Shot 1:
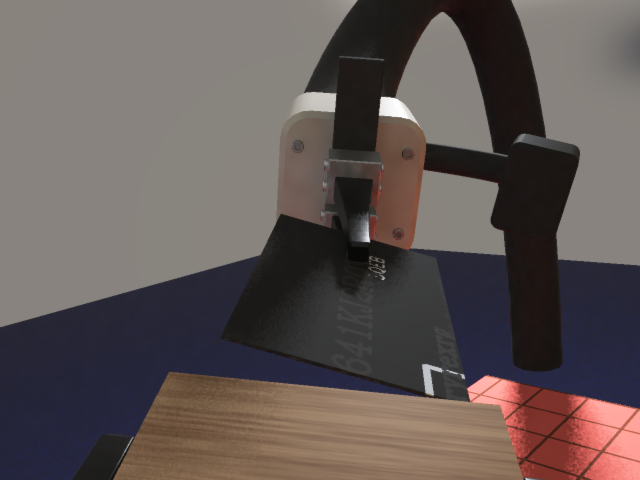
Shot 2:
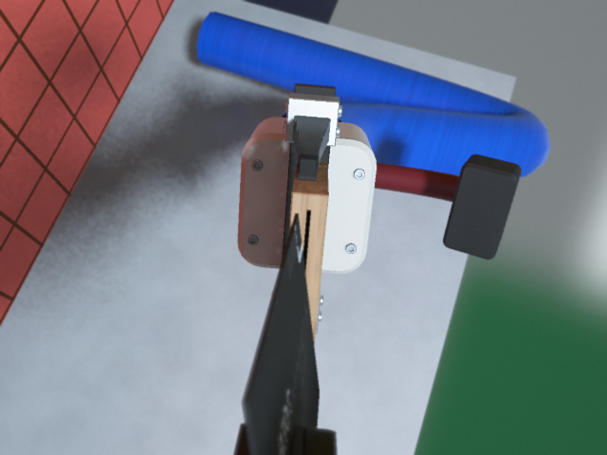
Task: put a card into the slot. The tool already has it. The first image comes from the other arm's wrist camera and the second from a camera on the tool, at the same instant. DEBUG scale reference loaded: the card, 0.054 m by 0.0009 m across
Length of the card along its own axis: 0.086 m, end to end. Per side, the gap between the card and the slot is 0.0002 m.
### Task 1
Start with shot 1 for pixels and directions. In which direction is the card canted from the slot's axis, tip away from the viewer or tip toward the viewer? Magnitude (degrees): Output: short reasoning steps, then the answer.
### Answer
Tip at x=346, y=372
50 mm back along its center line: x=354, y=278
If it were straight, that would be at x=352, y=272
The difference has a component of 6.0 px away from the viewer
At about 3.23 px/mm, that's 6.0 / 3.23 = 1.9 mm
Its tail end leans asin(1.9 / 50) = 2° that way, so its tip points toward the viewer
Final answer: Toward, 2 degrees

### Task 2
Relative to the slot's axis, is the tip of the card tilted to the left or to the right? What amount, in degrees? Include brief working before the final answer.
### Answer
Tip at x=346, y=372
50 mm back along its center line: x=354, y=278
If it were straight, that would be at x=352, y=272
The difference has a component of 2.7 px to the right
At about 3.56 px/mm, that's 2.7 / 3.56 = 0.8 mm
Its tail end leans asin(0.8 / 50) = 1° that way, so its tip points to the left
Final answer: Left, 1 degree

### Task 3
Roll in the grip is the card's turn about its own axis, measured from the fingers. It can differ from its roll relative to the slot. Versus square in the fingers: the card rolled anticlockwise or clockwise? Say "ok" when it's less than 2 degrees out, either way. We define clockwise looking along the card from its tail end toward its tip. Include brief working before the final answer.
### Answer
Across its tip, its midline runs from x=227, y=339 to x=464, y=406
Square in the fingers, that would run from x=224, y=359 to x=470, y=386
So it's rolled about 11° anticlockwise
Final answer: Anticlockwise

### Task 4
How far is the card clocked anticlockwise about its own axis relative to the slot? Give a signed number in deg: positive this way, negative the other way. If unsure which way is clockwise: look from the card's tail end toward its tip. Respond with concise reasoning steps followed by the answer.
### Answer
Across its tip, its midline runs from x=227, y=339 to x=464, y=406
Matched to the slot, that would run from x=224, y=359 to x=470, y=386
So it's rolled about 11° anticlockwise
Final answer: 11

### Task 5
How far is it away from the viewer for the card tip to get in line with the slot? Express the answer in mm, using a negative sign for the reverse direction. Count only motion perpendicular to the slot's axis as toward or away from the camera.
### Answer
1.9

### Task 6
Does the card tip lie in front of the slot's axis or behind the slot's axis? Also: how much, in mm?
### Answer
In front, 1.9 mm

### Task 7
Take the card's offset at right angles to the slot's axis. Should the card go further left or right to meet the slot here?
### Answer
left
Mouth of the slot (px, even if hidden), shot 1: x=331, y=409
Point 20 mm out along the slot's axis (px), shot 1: x=336, y=354
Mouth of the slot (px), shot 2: x=301, y=298
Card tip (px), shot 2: x=308, y=306
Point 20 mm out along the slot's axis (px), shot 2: x=298, y=331
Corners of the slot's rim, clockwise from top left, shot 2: x=306, y=213, x=311, y=213, x=296, y=375, x=292, y=375
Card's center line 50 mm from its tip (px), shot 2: x=293, y=415
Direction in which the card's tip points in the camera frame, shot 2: [0.06, -0.30, 0.95]
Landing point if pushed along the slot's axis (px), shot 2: x=308, y=291
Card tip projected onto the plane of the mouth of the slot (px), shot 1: x=344, y=401
